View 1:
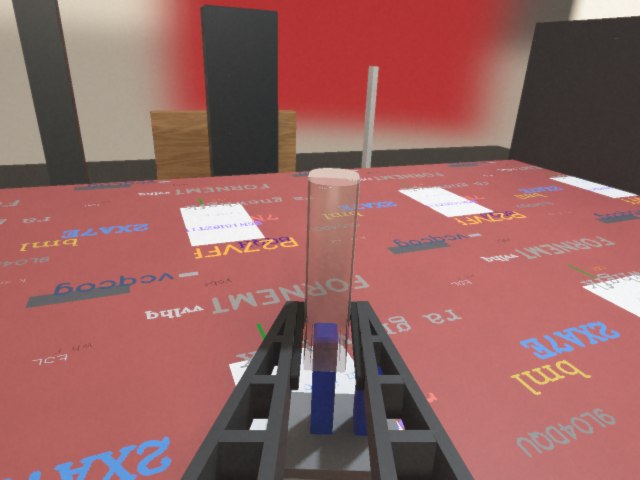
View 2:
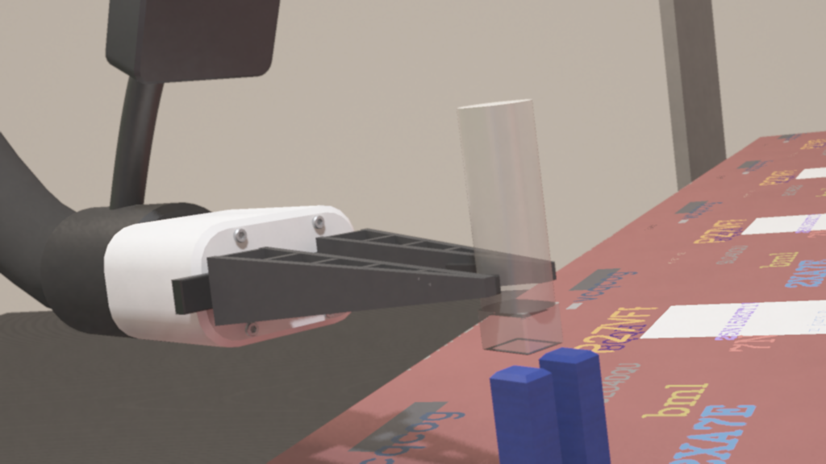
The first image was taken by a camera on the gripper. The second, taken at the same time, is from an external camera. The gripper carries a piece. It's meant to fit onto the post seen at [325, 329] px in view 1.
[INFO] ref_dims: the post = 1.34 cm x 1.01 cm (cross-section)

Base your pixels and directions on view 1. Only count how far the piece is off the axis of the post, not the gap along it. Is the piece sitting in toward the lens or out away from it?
in
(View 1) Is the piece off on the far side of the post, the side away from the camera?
No
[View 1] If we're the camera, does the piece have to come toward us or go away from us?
away from us
